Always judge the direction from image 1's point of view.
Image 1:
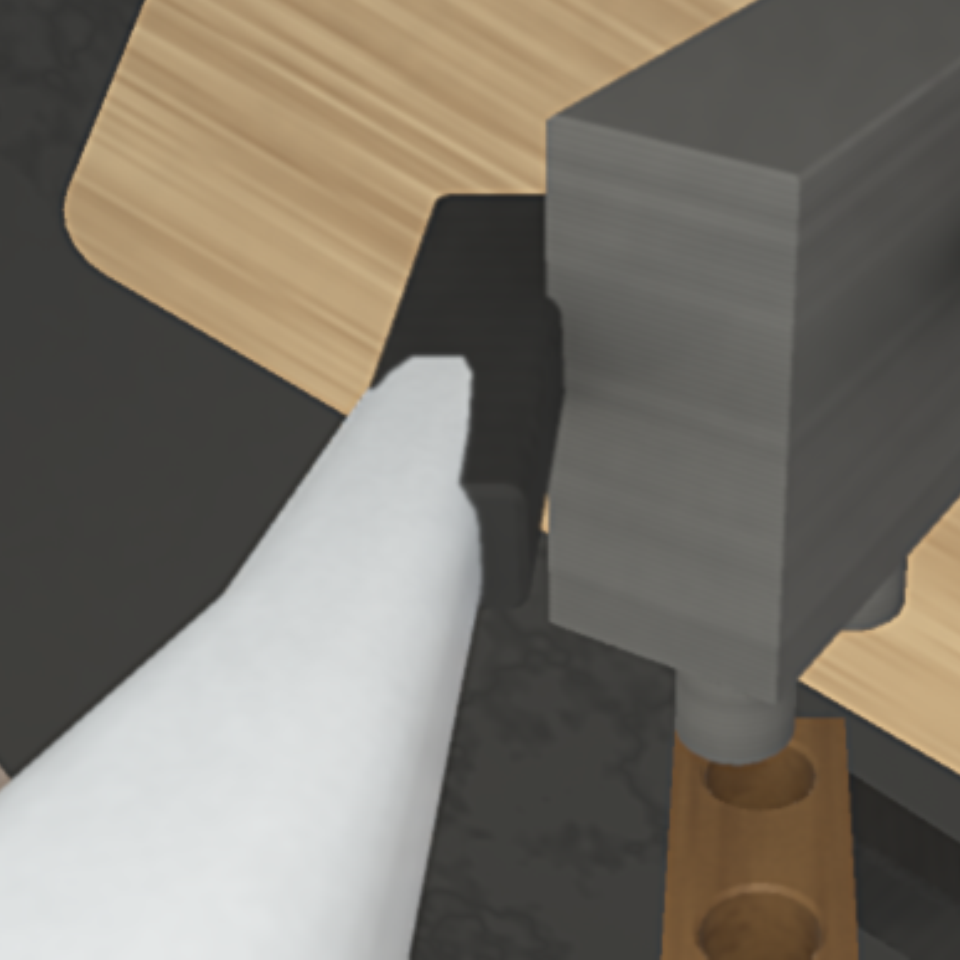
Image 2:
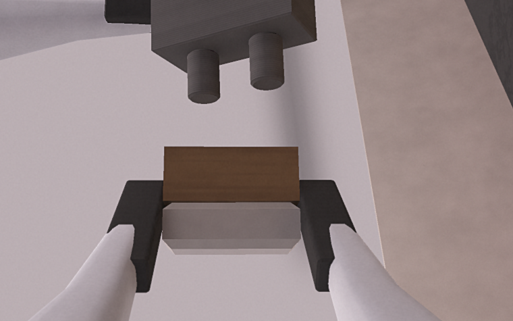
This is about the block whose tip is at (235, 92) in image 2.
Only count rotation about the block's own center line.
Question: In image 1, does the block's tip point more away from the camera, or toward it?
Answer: away
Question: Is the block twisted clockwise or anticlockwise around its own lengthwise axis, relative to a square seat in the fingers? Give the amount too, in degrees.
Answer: clockwise, 29°
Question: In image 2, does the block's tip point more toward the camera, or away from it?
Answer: toward
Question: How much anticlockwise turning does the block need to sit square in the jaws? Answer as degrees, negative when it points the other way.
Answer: 29
